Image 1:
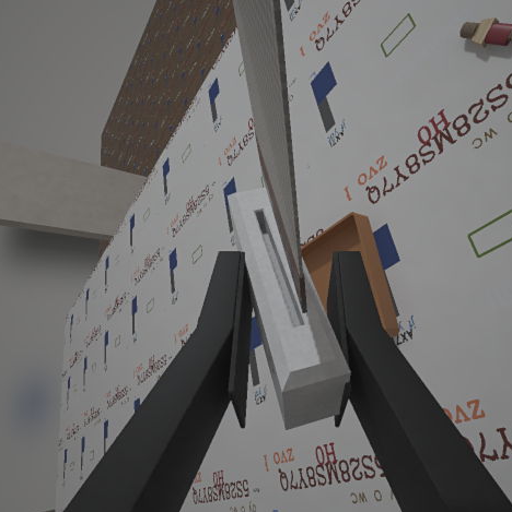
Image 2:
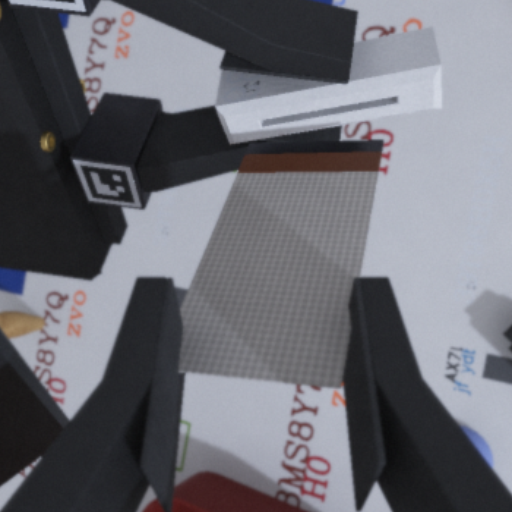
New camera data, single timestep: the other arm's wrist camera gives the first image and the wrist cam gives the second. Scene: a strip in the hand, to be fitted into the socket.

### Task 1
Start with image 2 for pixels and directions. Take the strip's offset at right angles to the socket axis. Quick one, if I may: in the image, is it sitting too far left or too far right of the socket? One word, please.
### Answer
left
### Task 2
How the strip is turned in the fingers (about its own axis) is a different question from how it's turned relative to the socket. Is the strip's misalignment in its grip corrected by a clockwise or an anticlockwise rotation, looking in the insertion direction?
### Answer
Clockwise
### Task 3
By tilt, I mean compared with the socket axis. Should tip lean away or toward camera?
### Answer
toward
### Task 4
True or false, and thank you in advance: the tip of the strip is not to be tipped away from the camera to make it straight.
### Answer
True
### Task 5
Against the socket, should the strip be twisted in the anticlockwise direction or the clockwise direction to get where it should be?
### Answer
anticlockwise
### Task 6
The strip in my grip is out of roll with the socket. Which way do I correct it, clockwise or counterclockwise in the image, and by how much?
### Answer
Counterclockwise, by 2°.
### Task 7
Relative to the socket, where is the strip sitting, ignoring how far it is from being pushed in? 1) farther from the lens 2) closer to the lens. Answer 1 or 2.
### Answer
1
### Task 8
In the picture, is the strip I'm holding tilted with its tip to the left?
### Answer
No
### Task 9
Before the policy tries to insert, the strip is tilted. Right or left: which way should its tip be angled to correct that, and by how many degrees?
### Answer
Left, 10 degrees
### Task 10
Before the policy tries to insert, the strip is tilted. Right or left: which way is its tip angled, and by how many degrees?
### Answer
Right, 10 degrees
